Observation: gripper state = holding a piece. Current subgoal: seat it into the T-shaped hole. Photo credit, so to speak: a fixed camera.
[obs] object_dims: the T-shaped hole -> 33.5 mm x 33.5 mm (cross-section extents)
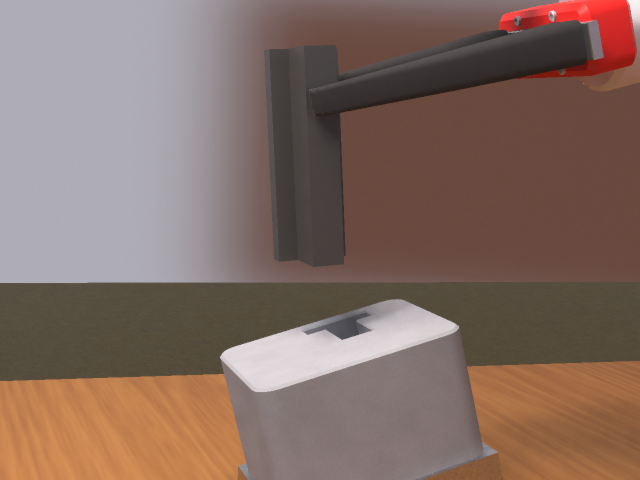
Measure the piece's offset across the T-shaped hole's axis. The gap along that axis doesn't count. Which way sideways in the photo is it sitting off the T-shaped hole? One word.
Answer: left

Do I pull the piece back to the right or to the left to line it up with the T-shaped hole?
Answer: right

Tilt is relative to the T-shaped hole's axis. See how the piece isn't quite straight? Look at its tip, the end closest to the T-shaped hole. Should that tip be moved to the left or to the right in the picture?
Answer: Right

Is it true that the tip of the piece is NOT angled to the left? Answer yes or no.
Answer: no

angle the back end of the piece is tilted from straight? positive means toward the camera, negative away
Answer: -3°

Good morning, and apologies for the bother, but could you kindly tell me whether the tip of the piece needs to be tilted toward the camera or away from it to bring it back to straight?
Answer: Away

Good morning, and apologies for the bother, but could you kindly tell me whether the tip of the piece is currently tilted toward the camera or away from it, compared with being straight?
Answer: Toward
